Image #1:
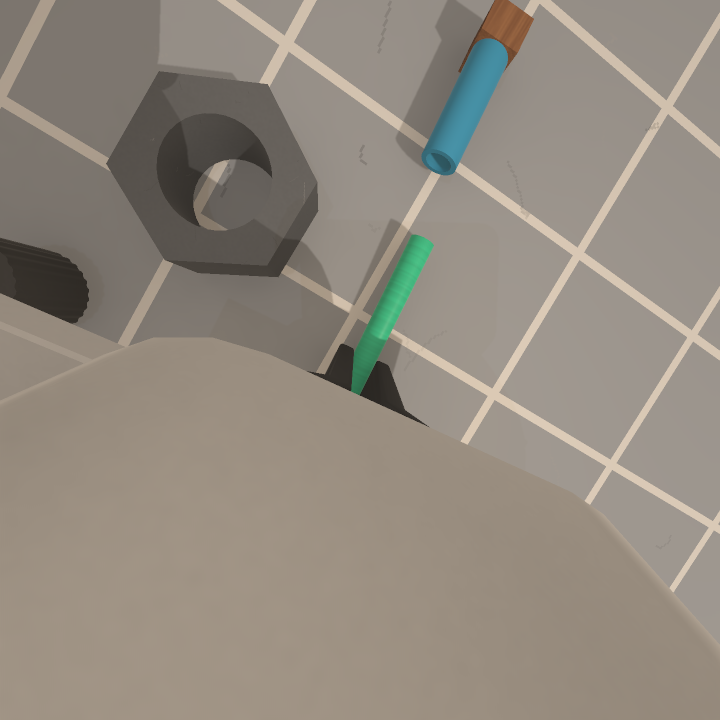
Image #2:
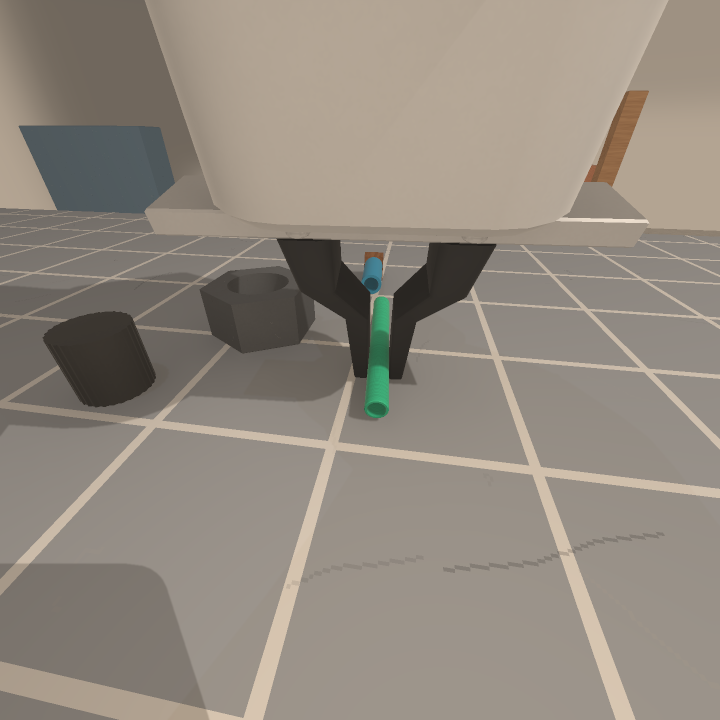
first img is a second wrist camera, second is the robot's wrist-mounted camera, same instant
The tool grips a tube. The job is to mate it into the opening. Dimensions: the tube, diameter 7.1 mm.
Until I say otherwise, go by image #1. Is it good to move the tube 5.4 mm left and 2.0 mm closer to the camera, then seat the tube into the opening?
No. Tilt the tube's rear end 2° closer to the camera, pivoting on its tip. Then make that move, and push it straight in.
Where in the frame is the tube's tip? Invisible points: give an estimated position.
x=422, y=241
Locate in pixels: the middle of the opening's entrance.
x=438, y=162
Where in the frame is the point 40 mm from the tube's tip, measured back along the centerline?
x=359, y=368
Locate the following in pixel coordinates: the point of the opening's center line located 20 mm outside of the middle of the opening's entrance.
x=405, y=230
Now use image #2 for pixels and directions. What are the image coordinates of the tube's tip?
x=381, y=303
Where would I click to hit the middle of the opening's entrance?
x=371, y=284
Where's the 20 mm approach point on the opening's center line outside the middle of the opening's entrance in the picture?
x=369, y=300
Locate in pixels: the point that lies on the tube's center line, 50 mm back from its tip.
x=378, y=370
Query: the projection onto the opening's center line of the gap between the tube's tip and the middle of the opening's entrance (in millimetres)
19.8 mm
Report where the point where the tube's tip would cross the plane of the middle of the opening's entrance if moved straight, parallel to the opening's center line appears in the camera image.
x=382, y=287
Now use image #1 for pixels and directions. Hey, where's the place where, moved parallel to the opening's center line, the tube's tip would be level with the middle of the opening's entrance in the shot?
x=454, y=175
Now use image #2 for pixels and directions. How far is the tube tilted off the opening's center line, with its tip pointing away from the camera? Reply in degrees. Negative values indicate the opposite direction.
-2
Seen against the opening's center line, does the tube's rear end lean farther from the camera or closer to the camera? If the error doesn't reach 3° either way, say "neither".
neither
